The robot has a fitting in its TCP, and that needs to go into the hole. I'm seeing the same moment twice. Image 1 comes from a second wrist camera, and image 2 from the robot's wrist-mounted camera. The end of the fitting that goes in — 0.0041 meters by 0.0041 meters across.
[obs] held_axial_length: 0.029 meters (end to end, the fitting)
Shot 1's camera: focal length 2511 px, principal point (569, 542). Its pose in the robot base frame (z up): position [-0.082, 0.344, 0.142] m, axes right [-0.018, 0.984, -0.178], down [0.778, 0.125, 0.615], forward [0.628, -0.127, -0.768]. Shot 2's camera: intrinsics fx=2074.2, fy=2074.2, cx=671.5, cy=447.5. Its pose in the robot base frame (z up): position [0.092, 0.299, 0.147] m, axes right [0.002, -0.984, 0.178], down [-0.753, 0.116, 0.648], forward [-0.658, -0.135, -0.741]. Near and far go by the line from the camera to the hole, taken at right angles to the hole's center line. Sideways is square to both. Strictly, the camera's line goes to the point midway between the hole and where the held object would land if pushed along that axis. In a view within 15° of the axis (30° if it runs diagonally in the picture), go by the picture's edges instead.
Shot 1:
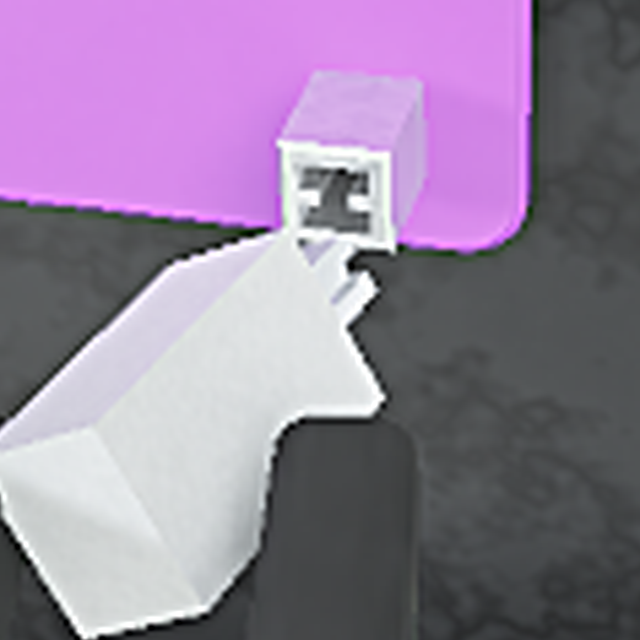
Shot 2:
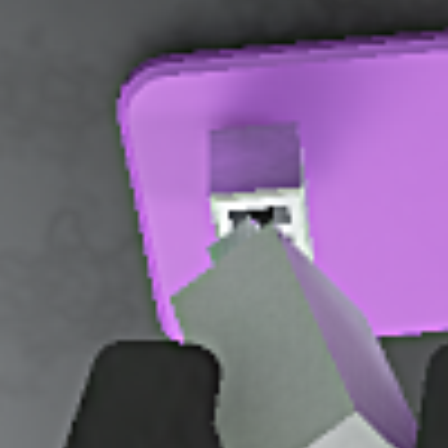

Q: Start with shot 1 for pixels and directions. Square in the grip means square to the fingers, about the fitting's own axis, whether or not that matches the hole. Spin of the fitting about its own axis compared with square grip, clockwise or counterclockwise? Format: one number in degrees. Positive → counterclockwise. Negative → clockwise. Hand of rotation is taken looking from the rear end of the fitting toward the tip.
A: +29

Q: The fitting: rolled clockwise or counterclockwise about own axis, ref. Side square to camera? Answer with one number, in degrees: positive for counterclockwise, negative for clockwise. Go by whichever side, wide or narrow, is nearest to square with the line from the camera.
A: -23

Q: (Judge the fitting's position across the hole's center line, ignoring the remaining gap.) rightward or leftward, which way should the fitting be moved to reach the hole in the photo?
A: leftward

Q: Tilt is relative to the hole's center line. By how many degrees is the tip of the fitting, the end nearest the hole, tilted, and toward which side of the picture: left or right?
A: 11° to the right

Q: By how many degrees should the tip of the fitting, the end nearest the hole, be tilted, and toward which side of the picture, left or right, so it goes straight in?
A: 11° to the left

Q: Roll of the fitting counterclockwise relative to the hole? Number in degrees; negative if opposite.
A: +30

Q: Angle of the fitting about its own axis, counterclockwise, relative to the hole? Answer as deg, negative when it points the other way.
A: +30

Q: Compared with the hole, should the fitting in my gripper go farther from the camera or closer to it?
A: It should go closer to the camera.
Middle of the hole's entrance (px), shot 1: (334, 200)
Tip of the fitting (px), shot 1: (335, 269)
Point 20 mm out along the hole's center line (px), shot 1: (244, 383)
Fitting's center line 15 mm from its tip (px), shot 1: (217, 396)
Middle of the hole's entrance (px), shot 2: (262, 232)
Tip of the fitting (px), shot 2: (244, 247)
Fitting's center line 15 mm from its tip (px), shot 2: (295, 368)
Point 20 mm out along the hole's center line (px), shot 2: (271, 396)
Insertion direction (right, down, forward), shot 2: [-0.18, -0.65, 0.74]
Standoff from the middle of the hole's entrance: 5 mm
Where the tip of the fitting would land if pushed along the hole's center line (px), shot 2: (243, 212)
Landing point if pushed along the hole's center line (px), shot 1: (353, 230)

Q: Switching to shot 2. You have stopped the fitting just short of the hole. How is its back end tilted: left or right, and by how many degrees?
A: Right, 12°

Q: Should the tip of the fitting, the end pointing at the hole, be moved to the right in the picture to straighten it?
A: Yes

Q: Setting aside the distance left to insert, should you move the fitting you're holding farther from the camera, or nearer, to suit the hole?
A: Farther

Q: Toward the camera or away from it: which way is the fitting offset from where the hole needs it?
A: Toward
